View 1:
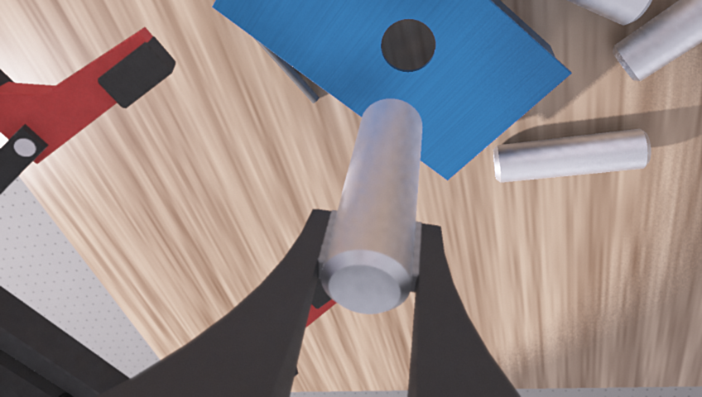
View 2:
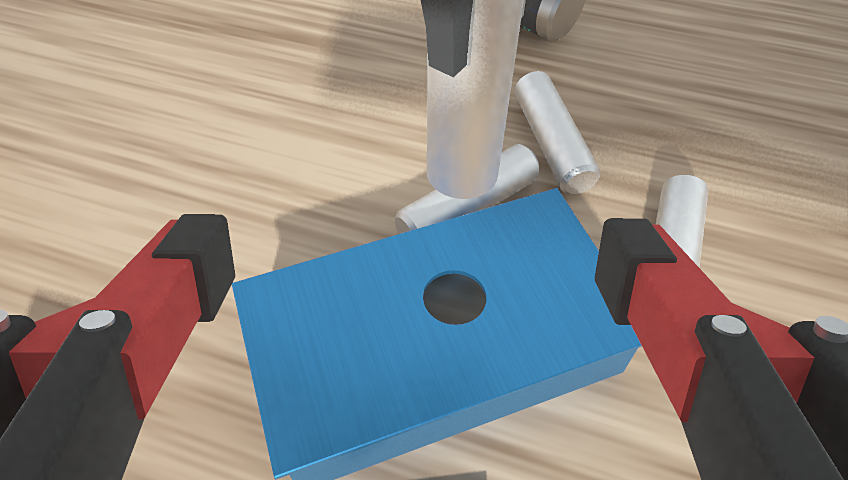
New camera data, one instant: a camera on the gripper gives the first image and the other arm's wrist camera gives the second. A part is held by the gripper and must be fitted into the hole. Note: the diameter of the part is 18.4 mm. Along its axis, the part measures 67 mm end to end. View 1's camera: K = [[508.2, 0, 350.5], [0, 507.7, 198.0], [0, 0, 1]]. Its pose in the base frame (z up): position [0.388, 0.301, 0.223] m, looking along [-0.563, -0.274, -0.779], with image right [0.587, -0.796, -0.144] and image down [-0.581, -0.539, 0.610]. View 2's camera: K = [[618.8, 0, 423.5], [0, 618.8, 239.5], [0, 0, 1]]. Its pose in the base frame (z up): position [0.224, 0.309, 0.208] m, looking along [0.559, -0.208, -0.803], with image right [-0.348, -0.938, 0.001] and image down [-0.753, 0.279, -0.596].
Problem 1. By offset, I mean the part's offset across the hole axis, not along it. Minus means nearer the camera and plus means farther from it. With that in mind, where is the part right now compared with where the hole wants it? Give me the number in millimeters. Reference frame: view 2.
-1.3 mm
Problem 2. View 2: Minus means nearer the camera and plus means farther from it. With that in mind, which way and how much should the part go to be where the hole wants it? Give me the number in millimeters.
+1.3 mm
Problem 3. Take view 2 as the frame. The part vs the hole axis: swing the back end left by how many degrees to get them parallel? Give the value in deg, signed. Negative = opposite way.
0
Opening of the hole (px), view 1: [408, 46]
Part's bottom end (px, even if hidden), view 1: [391, 123]
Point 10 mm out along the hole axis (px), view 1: [406, 56]
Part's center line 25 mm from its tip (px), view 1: [383, 170]
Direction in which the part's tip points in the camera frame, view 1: [0.14, -0.61, 0.78]
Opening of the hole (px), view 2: [454, 296]
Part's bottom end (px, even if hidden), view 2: [461, 176]
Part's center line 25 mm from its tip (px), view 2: [467, 102]
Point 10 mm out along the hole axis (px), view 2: [455, 280]
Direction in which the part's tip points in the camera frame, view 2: [0.00, 0.60, 0.80]
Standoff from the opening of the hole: 61.4 mm
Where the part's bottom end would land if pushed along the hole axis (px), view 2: [452, 299]
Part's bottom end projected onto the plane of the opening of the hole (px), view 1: [404, 46]
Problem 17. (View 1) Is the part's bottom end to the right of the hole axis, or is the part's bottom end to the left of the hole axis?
Left
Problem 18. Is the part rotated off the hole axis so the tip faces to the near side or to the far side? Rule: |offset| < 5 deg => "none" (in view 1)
none
